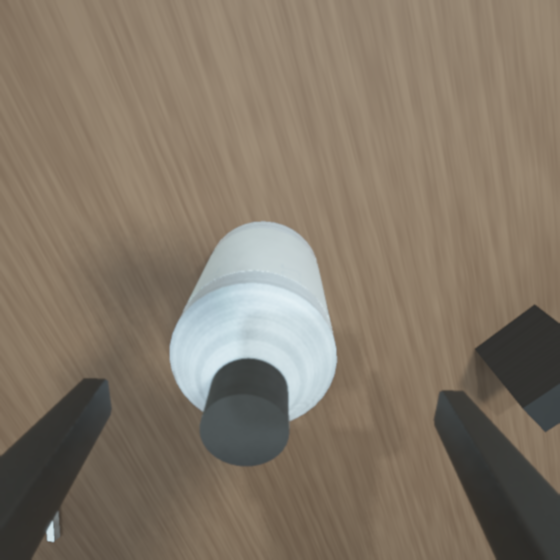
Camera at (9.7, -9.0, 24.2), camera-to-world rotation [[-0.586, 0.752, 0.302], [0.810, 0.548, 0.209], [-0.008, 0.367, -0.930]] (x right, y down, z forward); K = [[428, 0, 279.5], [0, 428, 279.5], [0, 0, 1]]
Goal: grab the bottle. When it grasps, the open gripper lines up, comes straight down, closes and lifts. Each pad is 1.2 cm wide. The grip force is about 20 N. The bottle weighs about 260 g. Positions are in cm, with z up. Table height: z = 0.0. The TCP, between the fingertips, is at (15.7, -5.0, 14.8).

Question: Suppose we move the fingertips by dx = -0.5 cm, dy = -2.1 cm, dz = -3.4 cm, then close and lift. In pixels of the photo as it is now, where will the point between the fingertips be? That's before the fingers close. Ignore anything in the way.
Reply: (232, 293)

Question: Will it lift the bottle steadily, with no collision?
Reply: No

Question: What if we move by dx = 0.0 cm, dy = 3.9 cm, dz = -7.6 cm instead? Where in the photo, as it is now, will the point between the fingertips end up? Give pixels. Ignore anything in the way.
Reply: (348, 337)

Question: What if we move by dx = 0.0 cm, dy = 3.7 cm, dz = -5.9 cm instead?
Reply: (349, 354)

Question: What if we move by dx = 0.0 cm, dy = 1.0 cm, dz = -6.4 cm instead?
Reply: (297, 314)

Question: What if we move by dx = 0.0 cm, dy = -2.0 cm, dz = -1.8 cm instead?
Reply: (220, 329)

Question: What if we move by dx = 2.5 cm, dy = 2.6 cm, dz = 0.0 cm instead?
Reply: (296, 498)

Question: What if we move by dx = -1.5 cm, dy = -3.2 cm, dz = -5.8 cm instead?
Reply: (228, 230)

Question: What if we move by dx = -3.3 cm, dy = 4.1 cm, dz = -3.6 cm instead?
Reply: (429, 329)

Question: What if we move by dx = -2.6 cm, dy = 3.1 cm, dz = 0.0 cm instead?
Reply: (426, 390)
